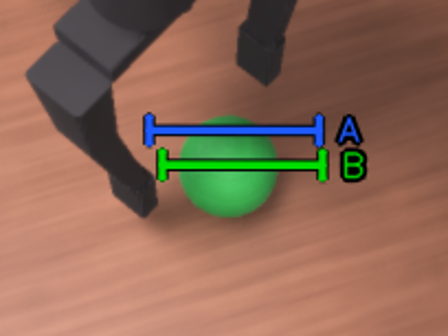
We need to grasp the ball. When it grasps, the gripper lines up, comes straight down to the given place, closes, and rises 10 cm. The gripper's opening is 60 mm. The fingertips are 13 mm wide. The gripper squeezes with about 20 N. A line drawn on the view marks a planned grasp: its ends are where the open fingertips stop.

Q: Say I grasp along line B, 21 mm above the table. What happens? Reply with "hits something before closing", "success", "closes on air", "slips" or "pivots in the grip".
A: success
